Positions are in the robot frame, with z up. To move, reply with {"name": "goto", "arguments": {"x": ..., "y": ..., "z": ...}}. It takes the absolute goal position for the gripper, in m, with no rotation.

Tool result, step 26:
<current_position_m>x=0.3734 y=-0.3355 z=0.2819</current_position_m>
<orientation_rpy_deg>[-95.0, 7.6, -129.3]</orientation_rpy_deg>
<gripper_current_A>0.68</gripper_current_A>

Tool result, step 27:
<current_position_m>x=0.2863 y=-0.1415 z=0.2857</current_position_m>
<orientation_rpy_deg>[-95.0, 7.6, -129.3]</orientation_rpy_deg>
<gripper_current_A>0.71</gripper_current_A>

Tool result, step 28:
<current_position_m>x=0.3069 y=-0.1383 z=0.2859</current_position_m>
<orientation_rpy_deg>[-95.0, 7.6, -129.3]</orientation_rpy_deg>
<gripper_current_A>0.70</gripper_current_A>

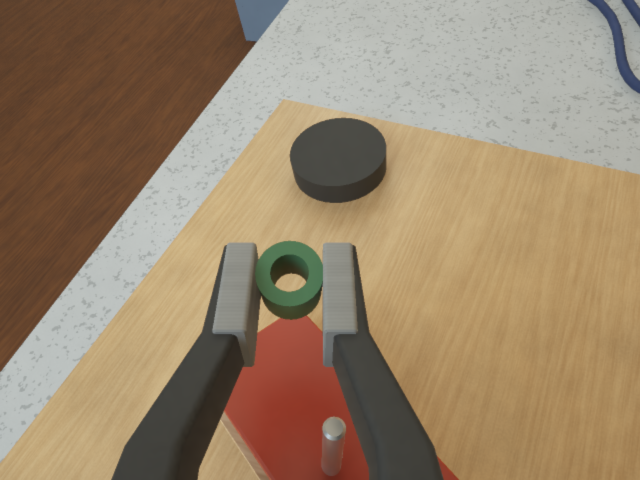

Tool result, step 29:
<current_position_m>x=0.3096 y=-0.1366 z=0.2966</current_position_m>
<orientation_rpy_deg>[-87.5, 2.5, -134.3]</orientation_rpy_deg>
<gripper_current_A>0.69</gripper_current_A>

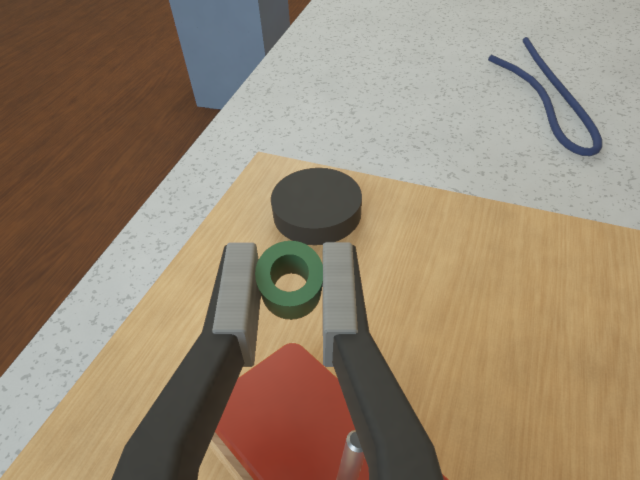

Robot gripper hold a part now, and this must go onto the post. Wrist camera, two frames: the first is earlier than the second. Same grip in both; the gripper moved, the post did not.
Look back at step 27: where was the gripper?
x=0.2863 y=-0.1415 z=0.2857
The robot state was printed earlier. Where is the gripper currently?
x=0.3096 y=-0.1366 z=0.2966
